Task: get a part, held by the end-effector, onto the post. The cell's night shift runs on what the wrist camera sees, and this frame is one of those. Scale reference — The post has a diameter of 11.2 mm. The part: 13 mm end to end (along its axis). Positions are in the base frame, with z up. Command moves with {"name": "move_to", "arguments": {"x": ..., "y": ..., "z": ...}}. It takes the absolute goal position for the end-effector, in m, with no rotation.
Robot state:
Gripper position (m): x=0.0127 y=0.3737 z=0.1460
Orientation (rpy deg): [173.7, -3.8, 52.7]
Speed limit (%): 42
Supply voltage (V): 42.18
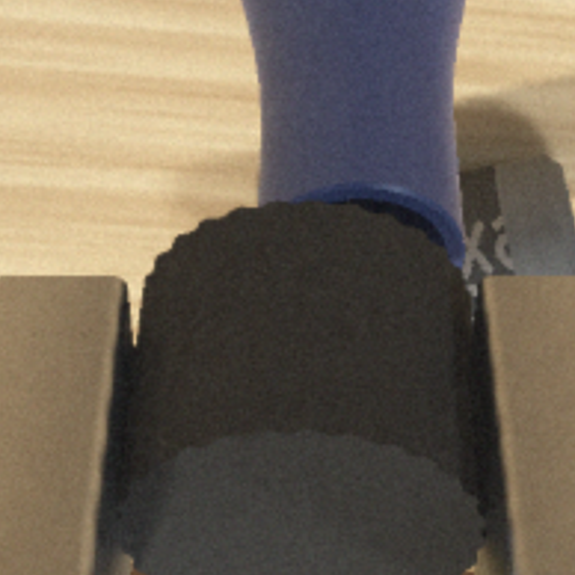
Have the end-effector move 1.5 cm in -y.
{"name": "move_to", "arguments": {"x": 0.0127, "y": 0.3587, "z": 0.1460}}
